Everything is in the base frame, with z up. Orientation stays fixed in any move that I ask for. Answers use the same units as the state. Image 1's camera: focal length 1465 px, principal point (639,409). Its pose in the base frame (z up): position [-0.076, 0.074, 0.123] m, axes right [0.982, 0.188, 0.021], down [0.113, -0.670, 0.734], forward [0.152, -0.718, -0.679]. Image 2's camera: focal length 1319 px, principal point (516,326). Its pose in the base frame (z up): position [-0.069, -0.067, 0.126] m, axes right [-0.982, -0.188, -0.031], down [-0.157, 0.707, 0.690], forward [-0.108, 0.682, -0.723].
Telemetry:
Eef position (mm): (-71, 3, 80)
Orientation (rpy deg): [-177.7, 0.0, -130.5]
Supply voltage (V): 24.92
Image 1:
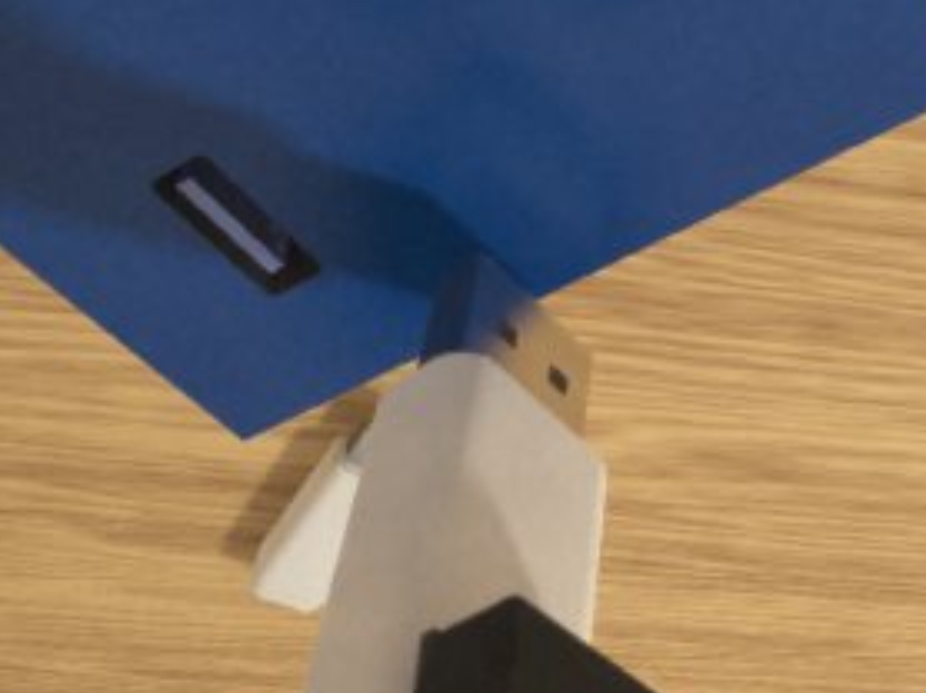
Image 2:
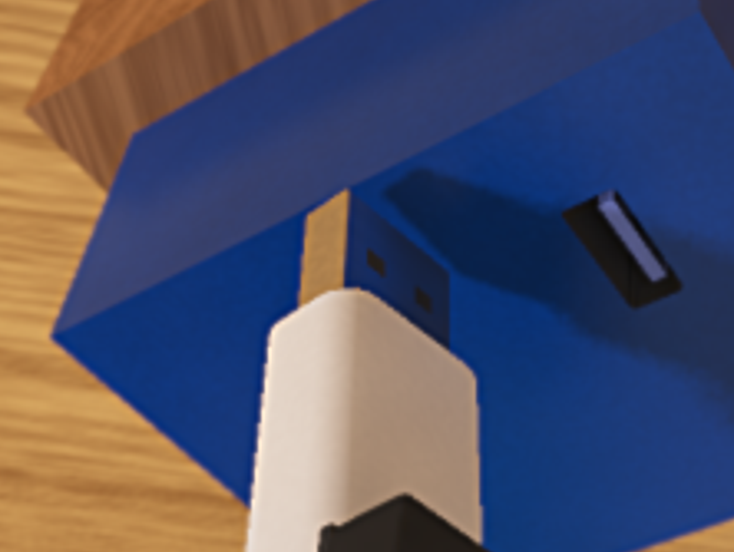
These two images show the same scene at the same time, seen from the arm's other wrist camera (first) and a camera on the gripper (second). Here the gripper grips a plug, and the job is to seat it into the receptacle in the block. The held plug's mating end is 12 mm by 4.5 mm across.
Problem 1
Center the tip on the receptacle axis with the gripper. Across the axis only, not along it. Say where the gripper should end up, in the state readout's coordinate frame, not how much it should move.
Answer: (-91, 4, 80)
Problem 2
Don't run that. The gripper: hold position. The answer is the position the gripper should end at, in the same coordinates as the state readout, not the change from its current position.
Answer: (-71, 3, 80)
